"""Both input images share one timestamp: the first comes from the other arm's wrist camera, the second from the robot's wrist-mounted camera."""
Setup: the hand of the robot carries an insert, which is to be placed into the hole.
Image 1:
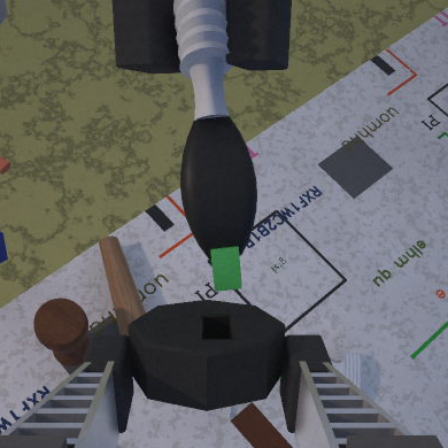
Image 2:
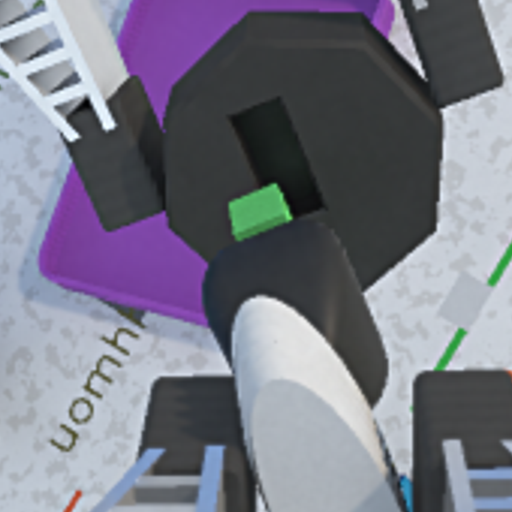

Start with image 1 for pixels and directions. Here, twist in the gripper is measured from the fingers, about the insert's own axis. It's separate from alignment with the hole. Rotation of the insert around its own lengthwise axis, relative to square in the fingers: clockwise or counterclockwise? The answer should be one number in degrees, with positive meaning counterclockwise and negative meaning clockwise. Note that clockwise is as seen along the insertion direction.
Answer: 20
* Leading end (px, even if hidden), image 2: (275, 242)
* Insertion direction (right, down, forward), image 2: [0.00, -0.50, 0.86]
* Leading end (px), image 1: (227, 283)
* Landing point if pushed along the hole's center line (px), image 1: (226, 317)
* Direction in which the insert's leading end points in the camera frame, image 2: [-0.12, -0.52, 0.85]
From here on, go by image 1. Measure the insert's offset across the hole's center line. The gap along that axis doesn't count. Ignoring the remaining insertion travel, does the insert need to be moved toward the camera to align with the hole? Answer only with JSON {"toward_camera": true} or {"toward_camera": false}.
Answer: {"toward_camera": true}
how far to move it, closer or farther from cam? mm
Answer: closer, 7.4 mm
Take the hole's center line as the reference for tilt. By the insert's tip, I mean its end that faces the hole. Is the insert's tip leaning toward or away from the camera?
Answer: It's leaning toward the camera.
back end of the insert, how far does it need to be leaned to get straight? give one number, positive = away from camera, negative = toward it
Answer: -4°
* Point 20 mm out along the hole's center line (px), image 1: (217, 254)
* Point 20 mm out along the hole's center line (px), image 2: (274, 219)
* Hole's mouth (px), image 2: (277, 165)
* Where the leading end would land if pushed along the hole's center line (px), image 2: (276, 214)
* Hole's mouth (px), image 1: (216, 326)
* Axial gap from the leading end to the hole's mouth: 10.1 mm
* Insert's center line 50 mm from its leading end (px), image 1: (208, 89)
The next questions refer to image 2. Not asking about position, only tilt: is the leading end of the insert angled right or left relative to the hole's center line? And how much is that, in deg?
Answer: Left, 7 deg
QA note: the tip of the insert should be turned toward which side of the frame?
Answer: Right
